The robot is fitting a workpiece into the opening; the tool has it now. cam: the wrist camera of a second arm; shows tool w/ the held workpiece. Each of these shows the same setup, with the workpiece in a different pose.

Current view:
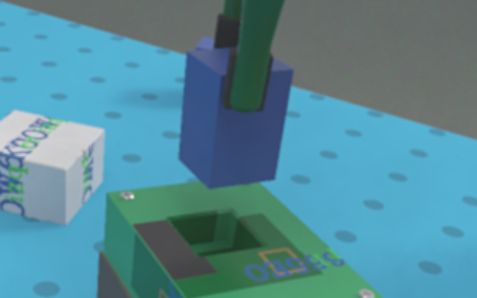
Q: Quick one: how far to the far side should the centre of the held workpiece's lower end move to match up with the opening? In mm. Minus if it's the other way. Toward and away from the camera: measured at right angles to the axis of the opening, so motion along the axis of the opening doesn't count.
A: -3
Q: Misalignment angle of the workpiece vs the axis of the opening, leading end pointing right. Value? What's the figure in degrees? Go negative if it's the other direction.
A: +2
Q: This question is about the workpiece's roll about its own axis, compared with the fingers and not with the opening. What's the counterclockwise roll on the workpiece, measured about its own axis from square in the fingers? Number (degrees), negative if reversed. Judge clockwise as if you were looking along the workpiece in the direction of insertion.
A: +20
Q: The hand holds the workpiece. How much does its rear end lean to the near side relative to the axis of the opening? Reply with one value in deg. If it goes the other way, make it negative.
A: -1
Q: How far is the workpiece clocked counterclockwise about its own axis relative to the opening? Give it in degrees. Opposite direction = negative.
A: -1
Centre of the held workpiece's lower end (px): (225, 169)

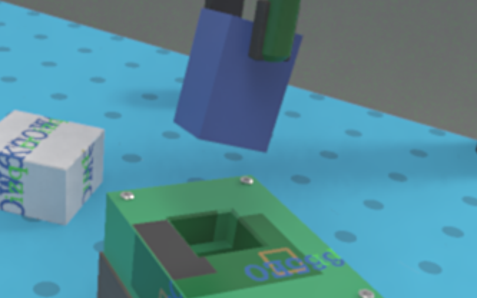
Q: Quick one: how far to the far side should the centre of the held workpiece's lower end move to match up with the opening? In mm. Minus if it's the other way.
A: -4
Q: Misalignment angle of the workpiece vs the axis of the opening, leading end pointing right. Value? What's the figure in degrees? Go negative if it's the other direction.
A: -7
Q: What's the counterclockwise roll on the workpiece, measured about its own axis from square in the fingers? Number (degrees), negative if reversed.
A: -7
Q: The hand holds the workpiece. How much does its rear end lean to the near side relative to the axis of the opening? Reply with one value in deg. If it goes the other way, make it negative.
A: -15
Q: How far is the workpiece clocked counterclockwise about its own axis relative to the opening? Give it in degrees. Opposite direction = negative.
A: -7
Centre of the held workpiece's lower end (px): (218, 137)

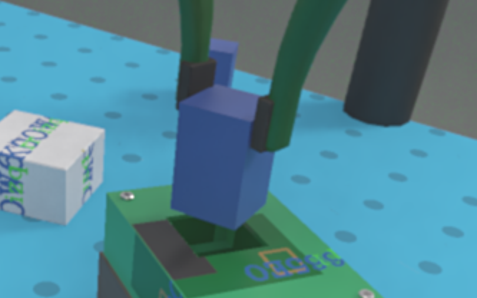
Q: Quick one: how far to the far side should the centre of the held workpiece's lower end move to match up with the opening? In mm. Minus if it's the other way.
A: +2
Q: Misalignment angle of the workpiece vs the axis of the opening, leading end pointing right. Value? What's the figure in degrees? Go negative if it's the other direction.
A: +2
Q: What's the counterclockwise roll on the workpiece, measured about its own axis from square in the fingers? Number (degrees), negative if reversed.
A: +17
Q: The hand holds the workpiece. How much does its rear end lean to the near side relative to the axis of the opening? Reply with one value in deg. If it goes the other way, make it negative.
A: -2
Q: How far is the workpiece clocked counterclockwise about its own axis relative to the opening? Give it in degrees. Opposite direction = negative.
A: +35
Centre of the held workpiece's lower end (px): (218, 206)

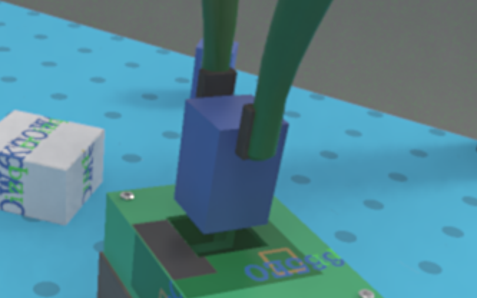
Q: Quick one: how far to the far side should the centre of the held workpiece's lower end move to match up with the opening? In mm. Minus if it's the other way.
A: 0
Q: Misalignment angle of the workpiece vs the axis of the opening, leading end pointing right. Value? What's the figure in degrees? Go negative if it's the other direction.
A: 0
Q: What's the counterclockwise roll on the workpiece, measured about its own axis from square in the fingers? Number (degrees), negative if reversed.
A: 0
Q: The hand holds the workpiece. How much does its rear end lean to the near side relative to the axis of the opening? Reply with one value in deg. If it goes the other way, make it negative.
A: 0
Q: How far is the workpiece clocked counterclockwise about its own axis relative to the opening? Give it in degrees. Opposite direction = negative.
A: 0
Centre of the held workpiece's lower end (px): (219, 211)

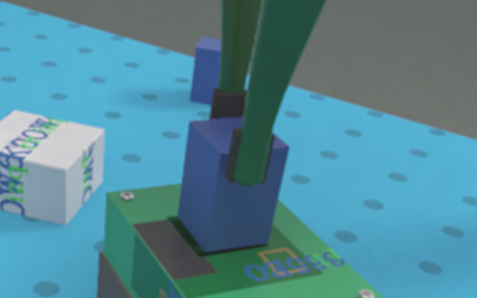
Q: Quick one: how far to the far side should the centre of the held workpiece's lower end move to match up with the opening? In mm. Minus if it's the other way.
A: -2
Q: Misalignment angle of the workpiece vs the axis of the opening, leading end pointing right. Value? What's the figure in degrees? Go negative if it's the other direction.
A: 0
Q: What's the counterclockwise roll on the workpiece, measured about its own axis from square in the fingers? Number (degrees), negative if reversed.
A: +15
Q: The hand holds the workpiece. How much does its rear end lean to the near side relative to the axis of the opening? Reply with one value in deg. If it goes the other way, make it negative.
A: 0
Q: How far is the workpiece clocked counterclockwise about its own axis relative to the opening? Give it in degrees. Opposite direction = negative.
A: -2
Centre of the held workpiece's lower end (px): (222, 229)

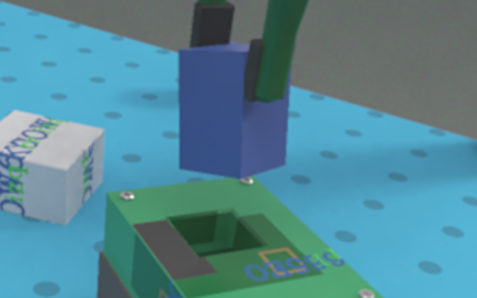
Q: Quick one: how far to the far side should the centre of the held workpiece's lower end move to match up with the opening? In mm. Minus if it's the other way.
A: +5
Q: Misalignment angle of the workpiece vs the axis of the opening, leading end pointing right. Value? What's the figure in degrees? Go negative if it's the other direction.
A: +8
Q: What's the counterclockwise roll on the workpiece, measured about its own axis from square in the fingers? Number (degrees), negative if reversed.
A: +24
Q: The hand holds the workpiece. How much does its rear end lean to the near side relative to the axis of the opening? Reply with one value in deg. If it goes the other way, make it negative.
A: -13
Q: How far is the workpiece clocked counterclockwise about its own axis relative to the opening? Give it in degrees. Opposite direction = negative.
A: +24
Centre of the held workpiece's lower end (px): (232, 167)

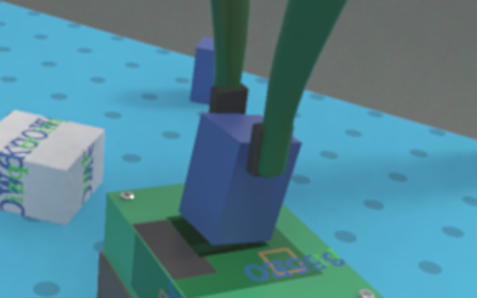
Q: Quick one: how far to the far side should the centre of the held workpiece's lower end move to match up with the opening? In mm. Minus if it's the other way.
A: -1
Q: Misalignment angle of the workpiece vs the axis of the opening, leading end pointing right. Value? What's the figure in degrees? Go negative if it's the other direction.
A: -5
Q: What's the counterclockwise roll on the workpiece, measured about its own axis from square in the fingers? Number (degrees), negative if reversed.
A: +6
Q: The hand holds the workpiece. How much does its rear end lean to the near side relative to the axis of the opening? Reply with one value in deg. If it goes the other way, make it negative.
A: -5
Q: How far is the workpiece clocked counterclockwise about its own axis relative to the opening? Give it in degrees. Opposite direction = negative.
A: +4
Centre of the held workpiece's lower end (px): (223, 226)

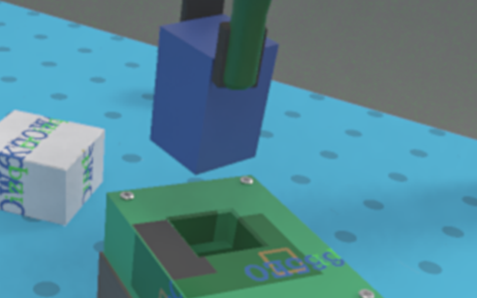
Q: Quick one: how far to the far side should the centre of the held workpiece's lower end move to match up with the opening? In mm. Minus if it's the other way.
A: +5
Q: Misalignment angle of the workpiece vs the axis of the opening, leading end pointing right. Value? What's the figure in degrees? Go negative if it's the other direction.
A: -1
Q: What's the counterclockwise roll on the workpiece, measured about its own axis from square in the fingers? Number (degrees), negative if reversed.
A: +22
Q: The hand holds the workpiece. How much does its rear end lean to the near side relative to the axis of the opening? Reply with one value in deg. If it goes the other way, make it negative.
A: +4
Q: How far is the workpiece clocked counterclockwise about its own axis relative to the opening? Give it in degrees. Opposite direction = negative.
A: +13
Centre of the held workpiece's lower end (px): (202, 148)
